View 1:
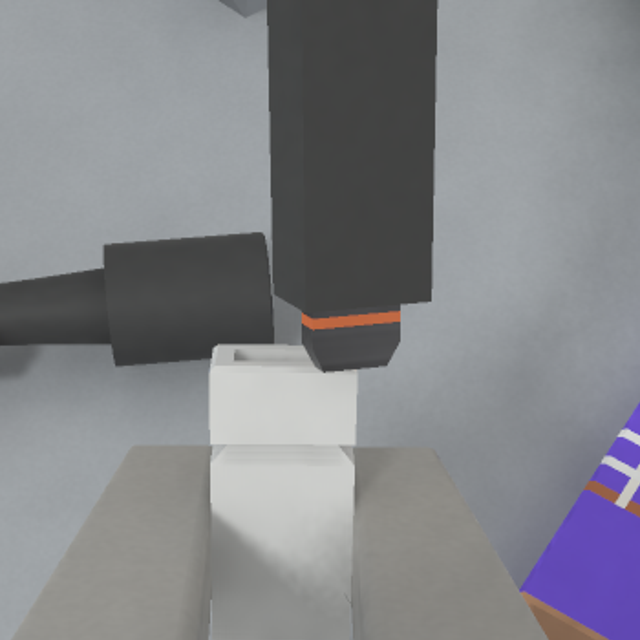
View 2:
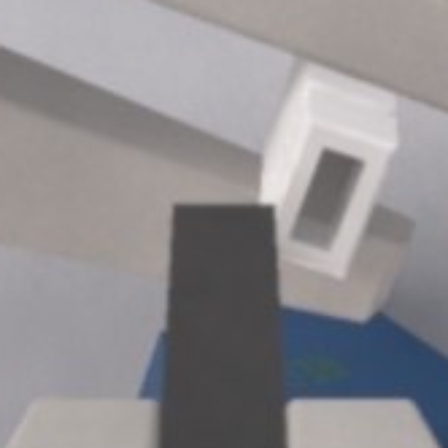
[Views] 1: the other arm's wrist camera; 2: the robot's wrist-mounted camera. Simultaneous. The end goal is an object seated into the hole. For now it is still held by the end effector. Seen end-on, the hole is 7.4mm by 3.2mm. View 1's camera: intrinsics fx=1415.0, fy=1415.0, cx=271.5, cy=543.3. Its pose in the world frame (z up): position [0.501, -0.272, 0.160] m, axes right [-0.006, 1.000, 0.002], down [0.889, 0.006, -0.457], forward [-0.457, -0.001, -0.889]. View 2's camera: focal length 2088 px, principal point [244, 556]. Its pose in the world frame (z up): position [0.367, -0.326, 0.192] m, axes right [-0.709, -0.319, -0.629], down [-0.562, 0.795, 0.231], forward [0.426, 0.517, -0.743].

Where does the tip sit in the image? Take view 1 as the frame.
[351, 366]
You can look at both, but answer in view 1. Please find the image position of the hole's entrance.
[283, 355]
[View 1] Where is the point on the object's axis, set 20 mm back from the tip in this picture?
[350, 70]
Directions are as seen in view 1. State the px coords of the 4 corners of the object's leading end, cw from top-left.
[315, 367], [377, 360], [386, 366], [323, 372]
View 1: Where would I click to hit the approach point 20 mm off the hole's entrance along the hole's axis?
[285, 76]
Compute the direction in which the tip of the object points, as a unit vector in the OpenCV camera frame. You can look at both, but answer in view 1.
[0.02, 0.93, 0.36]
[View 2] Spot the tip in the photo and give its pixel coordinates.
[223, 237]
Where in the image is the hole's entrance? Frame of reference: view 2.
[326, 200]
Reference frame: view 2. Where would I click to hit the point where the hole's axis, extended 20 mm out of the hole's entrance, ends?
[327, 324]
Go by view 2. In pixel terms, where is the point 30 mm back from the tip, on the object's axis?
[223, 436]
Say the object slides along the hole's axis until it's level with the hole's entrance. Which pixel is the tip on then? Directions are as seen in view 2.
[224, 232]
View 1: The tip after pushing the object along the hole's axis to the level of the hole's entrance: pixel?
[350, 379]
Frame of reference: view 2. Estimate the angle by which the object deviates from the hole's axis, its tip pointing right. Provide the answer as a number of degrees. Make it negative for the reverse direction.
-2
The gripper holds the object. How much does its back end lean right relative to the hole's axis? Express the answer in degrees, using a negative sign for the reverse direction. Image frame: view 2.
2
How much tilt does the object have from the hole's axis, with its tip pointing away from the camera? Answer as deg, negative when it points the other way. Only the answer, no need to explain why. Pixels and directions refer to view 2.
1
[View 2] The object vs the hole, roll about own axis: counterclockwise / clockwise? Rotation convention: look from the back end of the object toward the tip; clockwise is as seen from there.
counterclockwise
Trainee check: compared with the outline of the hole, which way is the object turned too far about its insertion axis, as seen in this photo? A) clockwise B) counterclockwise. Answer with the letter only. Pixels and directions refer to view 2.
B
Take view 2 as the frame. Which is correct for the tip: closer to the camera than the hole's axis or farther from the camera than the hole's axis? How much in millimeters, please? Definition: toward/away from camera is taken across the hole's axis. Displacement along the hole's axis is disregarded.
farther, 2.8 mm
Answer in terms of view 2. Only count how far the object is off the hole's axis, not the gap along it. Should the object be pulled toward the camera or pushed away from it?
pulled
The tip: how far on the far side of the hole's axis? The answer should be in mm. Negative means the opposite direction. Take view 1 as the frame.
-6.0
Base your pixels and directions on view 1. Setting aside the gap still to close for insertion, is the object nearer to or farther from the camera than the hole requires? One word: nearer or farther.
nearer
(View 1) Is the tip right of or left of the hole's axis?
right
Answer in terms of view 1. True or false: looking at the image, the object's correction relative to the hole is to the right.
False
